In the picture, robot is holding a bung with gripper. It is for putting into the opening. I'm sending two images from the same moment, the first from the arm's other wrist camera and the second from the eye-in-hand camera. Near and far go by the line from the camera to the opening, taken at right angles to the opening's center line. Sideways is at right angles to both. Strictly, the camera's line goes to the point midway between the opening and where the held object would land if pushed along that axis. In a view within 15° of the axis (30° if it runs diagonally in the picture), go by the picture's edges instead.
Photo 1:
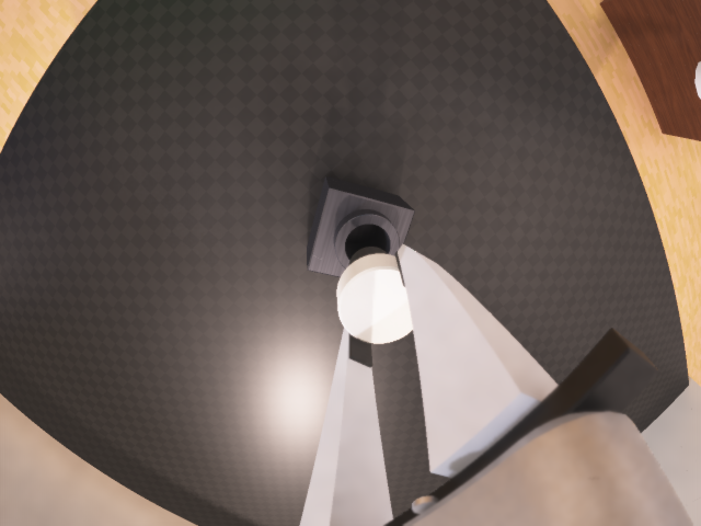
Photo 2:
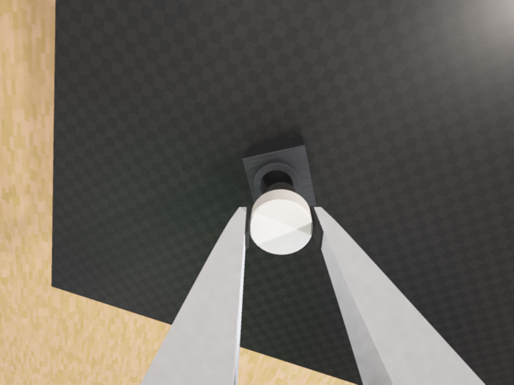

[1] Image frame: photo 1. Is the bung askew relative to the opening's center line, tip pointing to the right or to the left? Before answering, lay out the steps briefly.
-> Tip at (370, 267)
30 mm back along its center line: (378, 293)
If it were straight, that would be at (380, 293)
The difference has a component of 2.4 px to the left
At about 2.24 px/mm, that's 2.4 / 2.24 = 1.1 mm
Its back end leans asin(1.1 / 30) = 2° that way, so its tip points to the right
Answer: Right
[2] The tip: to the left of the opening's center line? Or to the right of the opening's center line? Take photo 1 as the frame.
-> Left
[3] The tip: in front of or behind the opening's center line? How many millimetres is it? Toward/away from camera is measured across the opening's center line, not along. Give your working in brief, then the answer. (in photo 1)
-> Photo 1: tip at (370, 267), opening at (367, 246)
Photo 2: tip at (281, 196), opening at (276, 186)
Let g be the gap along the axis, d the offset away from photo 1's camera, and s the offset to the right in photo 1
s ≈ -3.3 mm
In photo 1 it looks 10.5 mm out along the axis: 0.37 g + 0.93 d + 0.02 s = 10.5
In photo 2 it looks 7.4 mm out along the axis: 0.35 g - 0.78 d - 0.51 s = 7.4
Solving: g = 22.1 mm, d = 2.6 mm
Answer: 2.6 mm behind
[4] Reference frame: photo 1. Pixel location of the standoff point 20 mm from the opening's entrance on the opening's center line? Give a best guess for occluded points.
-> (373, 259)
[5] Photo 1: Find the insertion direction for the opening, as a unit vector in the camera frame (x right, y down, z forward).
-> [-0.11, -0.38, 0.92]
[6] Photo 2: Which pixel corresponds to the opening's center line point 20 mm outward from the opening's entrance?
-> (275, 195)
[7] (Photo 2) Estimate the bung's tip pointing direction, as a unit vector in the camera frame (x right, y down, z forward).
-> [0.09, -0.41, 0.91]
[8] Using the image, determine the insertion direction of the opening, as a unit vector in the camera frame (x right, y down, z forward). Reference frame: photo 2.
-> [0.10, -0.37, 0.92]
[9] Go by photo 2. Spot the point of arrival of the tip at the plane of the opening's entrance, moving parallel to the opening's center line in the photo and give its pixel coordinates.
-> (281, 186)
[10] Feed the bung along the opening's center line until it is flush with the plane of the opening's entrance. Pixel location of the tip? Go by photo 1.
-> (364, 252)
